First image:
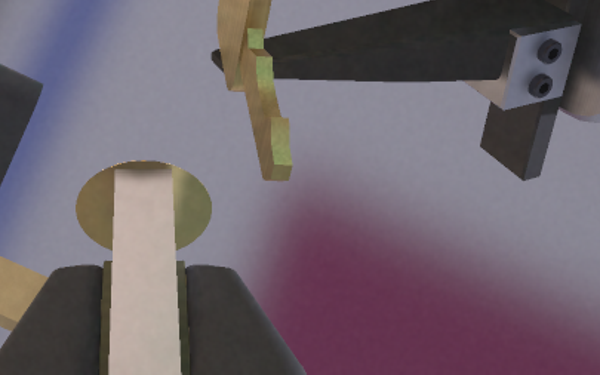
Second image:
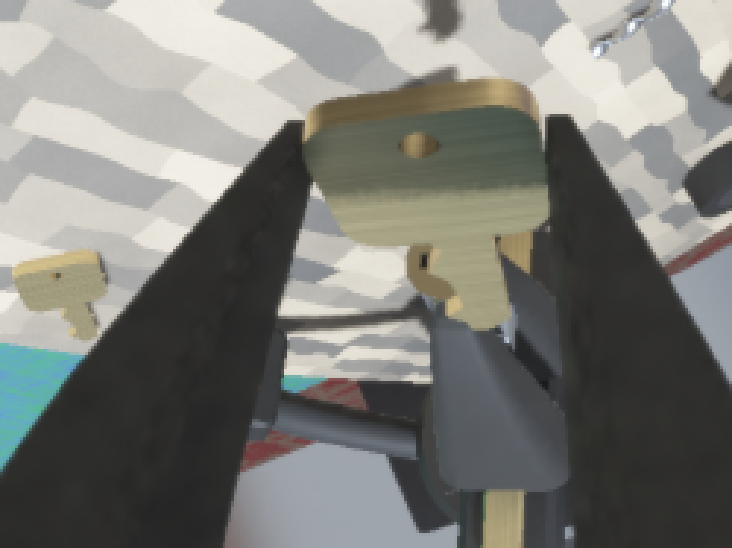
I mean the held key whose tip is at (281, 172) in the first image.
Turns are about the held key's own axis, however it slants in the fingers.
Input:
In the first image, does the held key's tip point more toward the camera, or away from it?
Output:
toward
